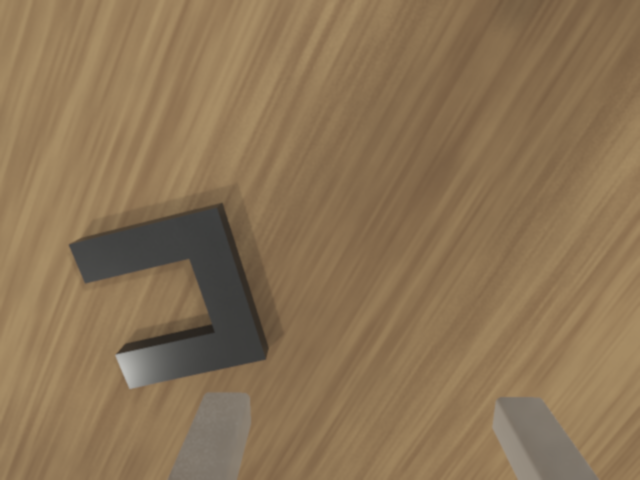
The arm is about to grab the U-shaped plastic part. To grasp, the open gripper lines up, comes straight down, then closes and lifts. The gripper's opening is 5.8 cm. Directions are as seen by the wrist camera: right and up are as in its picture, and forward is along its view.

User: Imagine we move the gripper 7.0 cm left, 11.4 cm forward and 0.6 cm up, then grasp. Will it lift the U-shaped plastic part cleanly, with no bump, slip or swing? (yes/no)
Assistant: yes
